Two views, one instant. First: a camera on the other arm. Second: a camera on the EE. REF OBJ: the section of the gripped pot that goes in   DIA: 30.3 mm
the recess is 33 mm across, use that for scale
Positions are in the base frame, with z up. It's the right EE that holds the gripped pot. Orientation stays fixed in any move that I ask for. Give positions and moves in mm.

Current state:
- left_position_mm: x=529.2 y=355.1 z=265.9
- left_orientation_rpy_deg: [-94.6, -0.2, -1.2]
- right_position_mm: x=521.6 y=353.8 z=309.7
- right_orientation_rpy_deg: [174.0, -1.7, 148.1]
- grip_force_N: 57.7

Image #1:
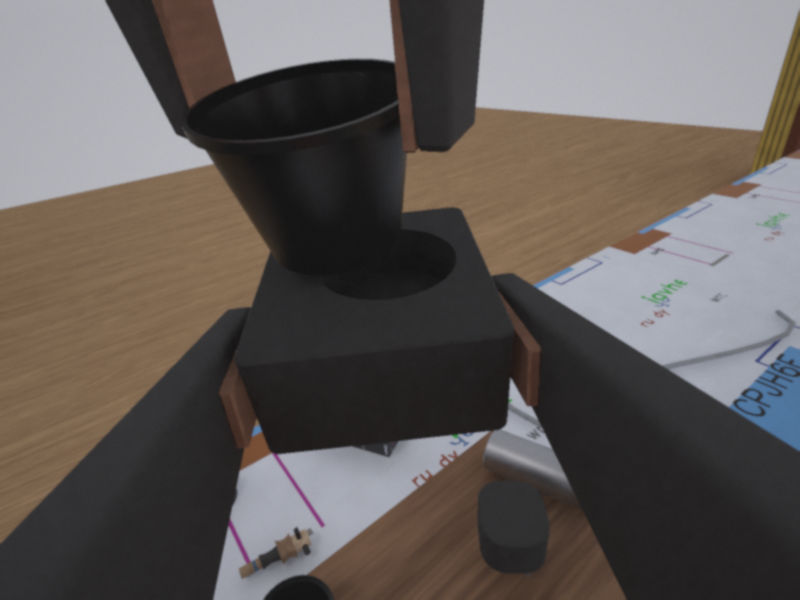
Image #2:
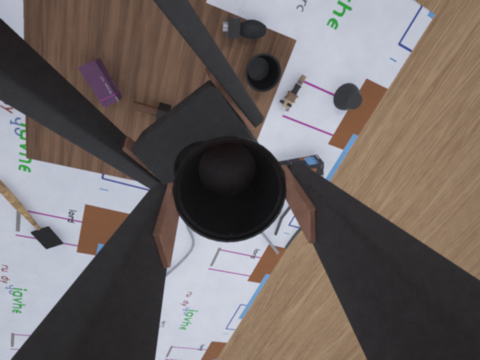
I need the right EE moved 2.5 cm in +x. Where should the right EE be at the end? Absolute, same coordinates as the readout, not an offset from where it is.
x=546.6 y=353.8 z=309.7

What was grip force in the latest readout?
57.7 N
